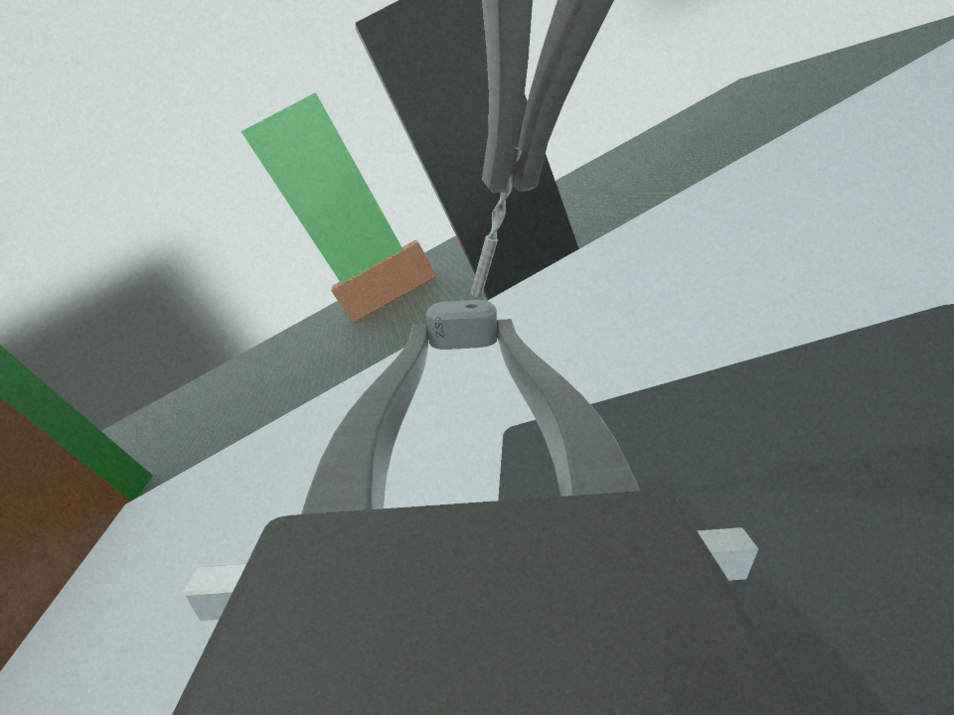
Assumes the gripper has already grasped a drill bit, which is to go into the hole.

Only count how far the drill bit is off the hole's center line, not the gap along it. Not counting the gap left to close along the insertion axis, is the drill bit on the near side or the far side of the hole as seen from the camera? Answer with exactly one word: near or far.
near
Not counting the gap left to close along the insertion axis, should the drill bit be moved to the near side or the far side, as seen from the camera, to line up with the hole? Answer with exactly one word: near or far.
far
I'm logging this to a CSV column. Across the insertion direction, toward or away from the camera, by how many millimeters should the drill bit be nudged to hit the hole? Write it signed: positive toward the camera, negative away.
-3.9
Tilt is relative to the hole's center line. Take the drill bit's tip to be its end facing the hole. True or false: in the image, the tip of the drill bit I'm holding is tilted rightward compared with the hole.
False
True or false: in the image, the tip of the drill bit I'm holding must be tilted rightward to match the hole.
True
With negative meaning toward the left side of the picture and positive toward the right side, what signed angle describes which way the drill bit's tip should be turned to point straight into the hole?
+15.6°
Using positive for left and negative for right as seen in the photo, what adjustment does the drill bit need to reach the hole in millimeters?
+2.1 mm
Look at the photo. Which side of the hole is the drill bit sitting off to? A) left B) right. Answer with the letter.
B
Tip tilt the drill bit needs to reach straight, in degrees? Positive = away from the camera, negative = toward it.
-13.8°
